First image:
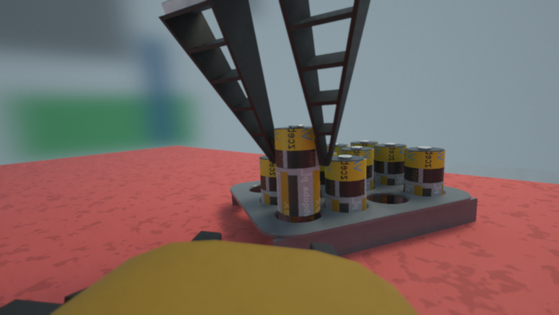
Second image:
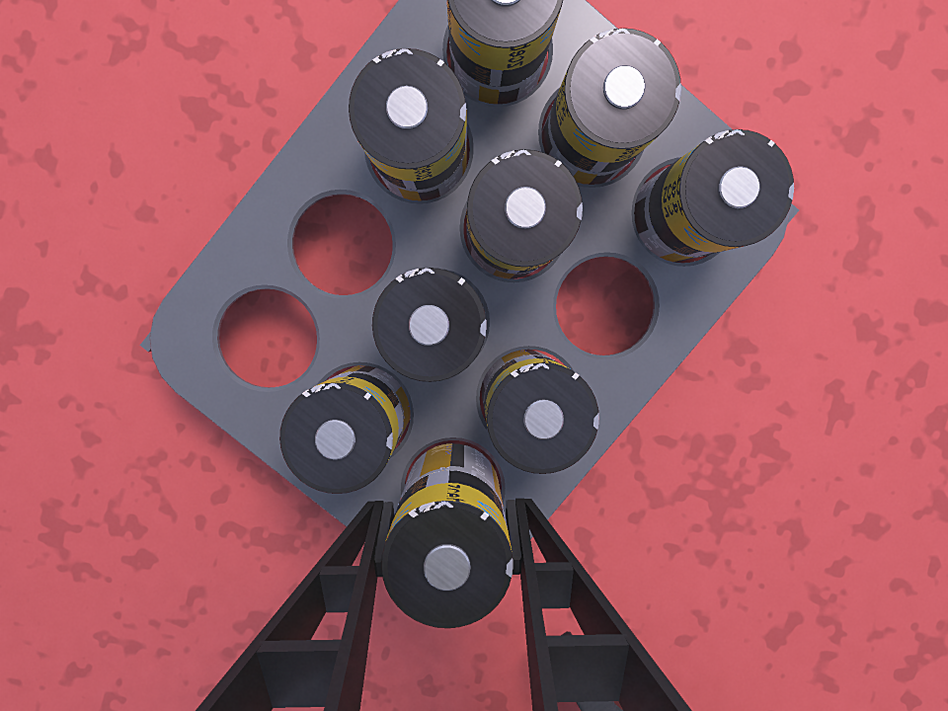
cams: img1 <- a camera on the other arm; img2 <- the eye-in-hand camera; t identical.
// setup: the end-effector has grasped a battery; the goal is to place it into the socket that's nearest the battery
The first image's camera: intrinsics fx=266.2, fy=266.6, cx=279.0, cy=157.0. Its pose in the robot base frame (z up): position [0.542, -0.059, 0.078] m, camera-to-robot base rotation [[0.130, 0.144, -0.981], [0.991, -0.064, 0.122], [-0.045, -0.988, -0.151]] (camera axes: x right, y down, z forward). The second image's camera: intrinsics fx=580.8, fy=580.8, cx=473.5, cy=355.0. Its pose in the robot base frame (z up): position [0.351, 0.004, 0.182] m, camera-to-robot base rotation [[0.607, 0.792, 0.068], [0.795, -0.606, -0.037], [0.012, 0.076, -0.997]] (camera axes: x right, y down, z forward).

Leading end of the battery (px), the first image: (299, 209)
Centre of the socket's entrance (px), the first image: (298, 213)
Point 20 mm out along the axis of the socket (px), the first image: (297, 181)
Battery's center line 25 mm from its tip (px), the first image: (297, 169)
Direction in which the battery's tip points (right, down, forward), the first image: [0.04, 0.99, 0.15]
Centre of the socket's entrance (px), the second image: (453, 489)
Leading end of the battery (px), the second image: (452, 488)
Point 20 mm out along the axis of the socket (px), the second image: (451, 513)
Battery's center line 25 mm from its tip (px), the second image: (450, 520)
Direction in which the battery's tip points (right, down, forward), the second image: [-0.01, -0.07, 1.00]
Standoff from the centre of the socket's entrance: 2 mm
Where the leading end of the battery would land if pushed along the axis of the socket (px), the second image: (453, 486)
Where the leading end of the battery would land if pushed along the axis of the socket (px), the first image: (299, 212)
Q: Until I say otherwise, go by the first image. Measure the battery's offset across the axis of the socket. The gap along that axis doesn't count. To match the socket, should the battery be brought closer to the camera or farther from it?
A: Closer
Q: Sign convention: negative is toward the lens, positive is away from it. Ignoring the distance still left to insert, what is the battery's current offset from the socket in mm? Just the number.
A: 1
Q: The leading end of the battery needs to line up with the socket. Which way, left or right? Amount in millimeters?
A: 0 mm
